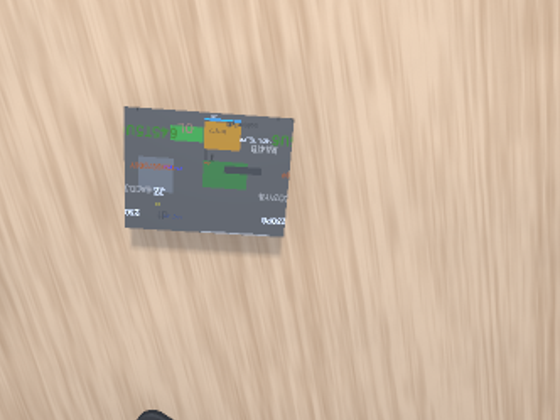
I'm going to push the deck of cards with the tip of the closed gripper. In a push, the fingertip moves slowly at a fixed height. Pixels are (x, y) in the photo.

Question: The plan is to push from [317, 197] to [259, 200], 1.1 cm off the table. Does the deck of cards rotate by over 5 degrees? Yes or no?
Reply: Yes
